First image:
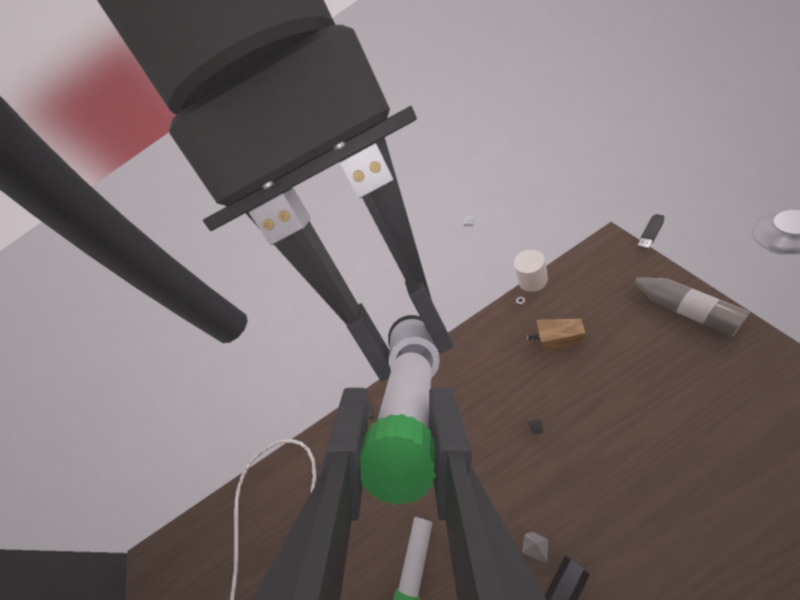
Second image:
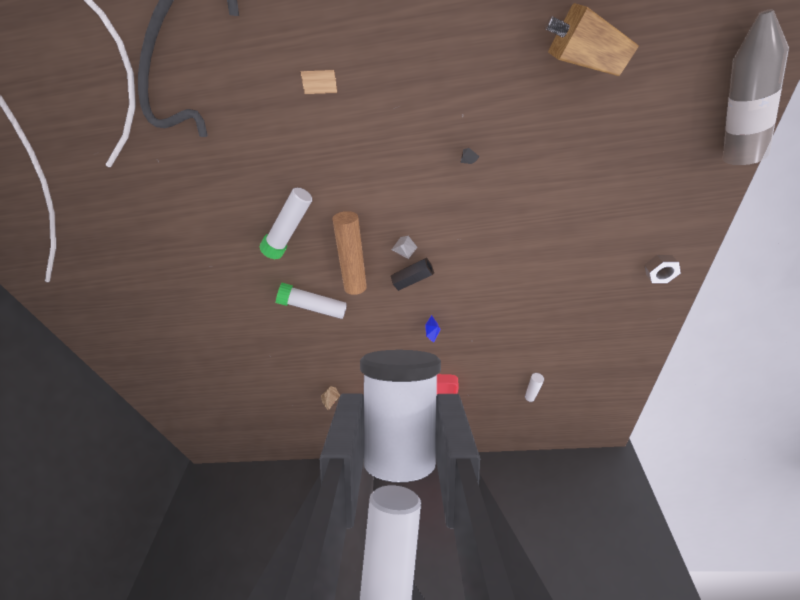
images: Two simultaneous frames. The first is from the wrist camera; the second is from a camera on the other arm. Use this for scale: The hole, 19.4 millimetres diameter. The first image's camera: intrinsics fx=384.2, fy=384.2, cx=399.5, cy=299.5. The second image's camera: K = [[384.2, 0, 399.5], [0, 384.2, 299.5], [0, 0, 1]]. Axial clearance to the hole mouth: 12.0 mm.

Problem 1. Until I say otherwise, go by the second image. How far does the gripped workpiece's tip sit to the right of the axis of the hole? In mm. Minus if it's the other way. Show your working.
Tip at (395, 497), hole at (399, 463)
Gap along the axis ≈ 12.0 mm
Pushed straight in, it lands at (395, 465)
Its miss has a component of 3.8 px to the left
Scale that way ≈ 2.74 px/mm
Offset = 3.8 / 2.74 = 1.4 mm
Answer: -1.4
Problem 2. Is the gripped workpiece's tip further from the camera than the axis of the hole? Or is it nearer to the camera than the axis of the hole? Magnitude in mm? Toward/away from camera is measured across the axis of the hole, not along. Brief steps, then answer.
The second image: tip at (395, 497), hole at (399, 463)
The first image: tip at (411, 370), hole at (414, 361)
Let g be the gap along the axis, d the offset away from the second image's camera, and s the offset to the right in the second image
s ≈ -1.4 mm
In the second image it looks 11.3 mm out along the axis: 0.9 g - 0.44 d = 11.3
In the first image it looks 3.9 mm out along the axis: 0.38 g + 0.87 d - 0.32 s = 3.9
Solving: g = 11.9 mm, d = -1.2 mm
Answer: Nearer, 1.2 mm
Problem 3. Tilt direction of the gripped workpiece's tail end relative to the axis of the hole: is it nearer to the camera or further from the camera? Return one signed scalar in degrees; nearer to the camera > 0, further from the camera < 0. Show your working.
Tip at (395, 497)
30 mm back along its center line: (387, 578)
If it were straight, that would be at (394, 575)
The difference has a component of 2.7 px nearer to the camera
At about 2.11 px/mm, that's 2.7 / 2.11 = 1.3 mm
Its tail end leans asin(1.3 / 30) = 2° that way, so its tip points further from the camera
Answer: 2
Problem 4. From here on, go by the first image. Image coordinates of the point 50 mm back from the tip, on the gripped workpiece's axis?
(402, 426)
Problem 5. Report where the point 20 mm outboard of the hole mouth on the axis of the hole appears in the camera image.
(416, 377)
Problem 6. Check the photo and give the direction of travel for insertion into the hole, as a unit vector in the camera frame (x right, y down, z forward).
[-0.01, -0.22, 0.97]
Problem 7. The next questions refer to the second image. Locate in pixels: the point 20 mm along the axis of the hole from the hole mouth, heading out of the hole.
(399, 516)
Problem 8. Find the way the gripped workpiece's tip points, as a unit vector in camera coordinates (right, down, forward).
[0.10, -1.00, -0.01]
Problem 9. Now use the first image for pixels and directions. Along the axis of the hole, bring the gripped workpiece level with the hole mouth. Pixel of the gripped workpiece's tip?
(410, 360)
